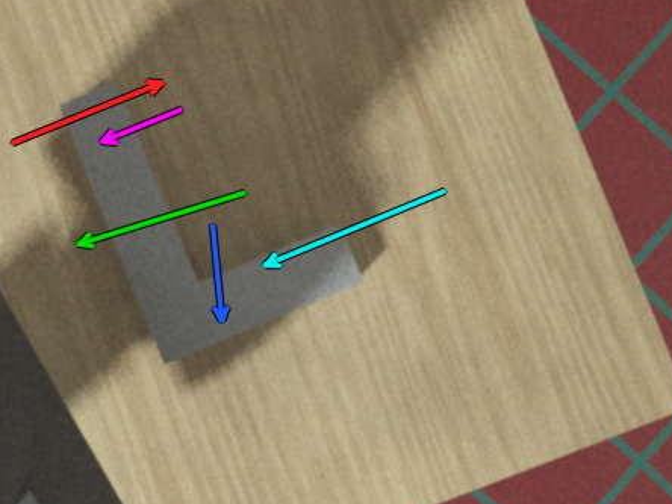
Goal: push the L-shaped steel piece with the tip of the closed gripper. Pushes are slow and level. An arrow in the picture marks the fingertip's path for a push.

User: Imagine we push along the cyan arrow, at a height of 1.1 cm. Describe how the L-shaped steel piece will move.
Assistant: It slides, and turns clockwise by about 10° (seen from above).

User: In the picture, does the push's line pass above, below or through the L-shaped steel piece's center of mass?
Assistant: Below it

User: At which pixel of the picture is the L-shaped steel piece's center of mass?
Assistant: (189, 244)

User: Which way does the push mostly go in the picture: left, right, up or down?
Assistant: left

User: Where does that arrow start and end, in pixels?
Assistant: From (443, 191) to (266, 264)
